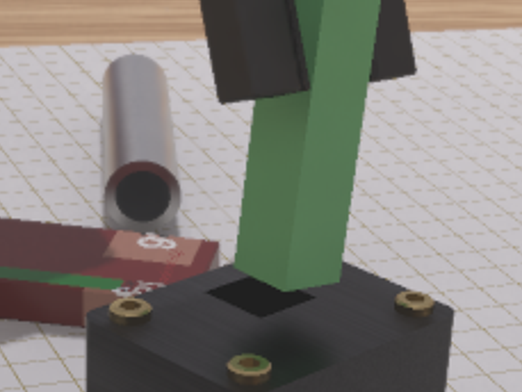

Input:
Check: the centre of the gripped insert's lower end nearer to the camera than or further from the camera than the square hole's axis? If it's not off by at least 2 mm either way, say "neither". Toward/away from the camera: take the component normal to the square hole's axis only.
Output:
Nearer

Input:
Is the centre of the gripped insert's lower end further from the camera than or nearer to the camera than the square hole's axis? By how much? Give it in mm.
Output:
Nearer, 5.7 mm

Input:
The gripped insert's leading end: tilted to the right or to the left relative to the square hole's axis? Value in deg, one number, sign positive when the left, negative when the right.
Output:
+3.8

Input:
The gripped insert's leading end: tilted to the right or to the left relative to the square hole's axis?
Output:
Left

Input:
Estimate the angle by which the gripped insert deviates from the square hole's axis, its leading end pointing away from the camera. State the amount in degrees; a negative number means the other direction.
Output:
-4.8

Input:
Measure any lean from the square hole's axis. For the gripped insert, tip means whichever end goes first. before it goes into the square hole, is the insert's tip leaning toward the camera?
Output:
yes
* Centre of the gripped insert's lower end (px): (286, 274)
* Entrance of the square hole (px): (260, 294)
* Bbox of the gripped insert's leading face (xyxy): [233, 258, 339, 291]
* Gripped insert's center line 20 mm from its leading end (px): (303, 149)
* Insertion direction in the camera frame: [-0.11, 0.89, 0.43]

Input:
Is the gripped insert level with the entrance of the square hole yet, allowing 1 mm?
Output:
No
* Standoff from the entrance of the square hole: 6.2 mm
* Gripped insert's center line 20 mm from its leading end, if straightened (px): (294, 151)
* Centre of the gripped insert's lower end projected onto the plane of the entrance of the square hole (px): (284, 311)
